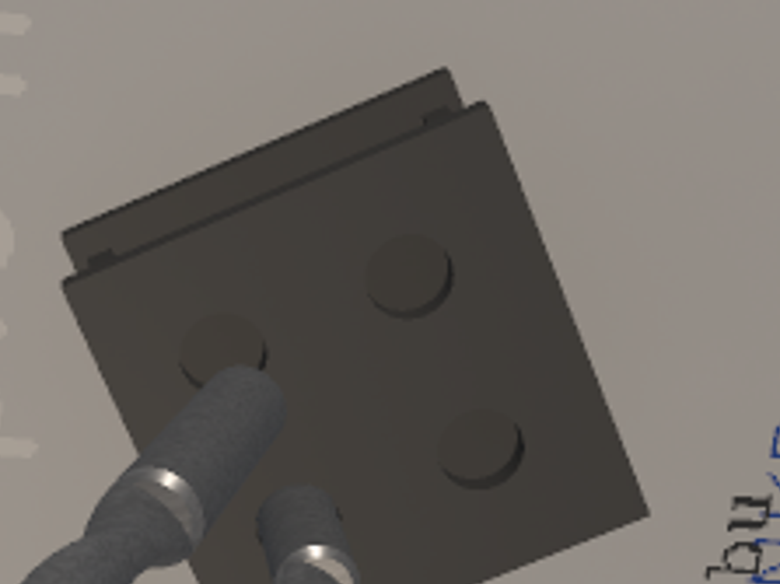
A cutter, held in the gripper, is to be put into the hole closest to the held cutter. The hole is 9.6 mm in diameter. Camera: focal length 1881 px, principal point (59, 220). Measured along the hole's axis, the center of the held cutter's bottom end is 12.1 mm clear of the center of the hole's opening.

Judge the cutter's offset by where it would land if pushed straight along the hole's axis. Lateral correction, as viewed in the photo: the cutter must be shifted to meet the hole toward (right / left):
Left
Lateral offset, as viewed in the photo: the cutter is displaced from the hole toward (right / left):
Right
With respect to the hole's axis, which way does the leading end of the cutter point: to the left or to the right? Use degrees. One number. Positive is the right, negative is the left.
+16
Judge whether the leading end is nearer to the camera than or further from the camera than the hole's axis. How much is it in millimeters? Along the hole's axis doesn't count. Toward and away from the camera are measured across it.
further, 1.7 mm
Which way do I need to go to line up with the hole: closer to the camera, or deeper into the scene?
Closer to the camera.
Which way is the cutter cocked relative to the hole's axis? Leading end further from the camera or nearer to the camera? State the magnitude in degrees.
further, 9 deg
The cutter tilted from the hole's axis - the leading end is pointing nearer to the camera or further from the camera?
further
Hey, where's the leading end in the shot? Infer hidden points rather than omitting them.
(245, 405)
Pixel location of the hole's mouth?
(223, 354)
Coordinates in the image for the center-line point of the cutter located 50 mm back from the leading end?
(105, 576)
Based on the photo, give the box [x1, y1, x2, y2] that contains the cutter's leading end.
[211, 372, 279, 439]
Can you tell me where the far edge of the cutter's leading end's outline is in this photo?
(252, 438)
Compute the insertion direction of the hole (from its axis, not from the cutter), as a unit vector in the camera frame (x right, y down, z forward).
[0.00, -0.25, 0.97]
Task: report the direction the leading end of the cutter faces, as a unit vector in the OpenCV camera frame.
[0.31, -0.17, 0.94]
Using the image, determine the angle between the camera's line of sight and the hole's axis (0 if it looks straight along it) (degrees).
19 deg
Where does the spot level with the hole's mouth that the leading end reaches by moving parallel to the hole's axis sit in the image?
(234, 367)
